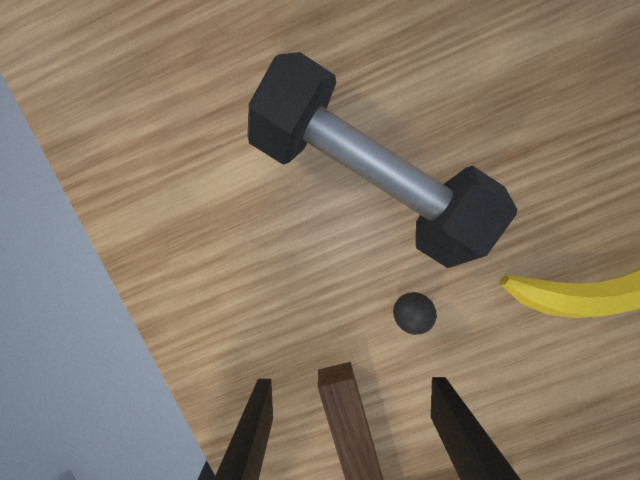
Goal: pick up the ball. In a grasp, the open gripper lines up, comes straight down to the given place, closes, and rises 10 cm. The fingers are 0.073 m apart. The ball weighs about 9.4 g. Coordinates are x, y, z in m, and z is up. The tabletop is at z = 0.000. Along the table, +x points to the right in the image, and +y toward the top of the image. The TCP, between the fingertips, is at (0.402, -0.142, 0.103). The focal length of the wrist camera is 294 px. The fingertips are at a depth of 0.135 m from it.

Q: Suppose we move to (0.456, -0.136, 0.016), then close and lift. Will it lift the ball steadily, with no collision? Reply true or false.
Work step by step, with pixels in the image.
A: Open fingertips: (365, 313) and (463, 312)
Their height above the table: 0.016 m
Way in: clear.
The fingers overlap it by 0.015 m from their tips.
Width at the pads: 0.030 m
Once gripped, the pads press on it about 10° from head-on.
Weight: about 9.4 g
Center of mass: (414, 313), 0.001 m horizontally from the middle of where it's gripped
The pads can hold that.
Answer: true

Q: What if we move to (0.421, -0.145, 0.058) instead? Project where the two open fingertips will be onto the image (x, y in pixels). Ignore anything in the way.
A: (316, 353) and (436, 352)

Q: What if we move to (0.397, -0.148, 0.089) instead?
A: (267, 391) and (410, 390)
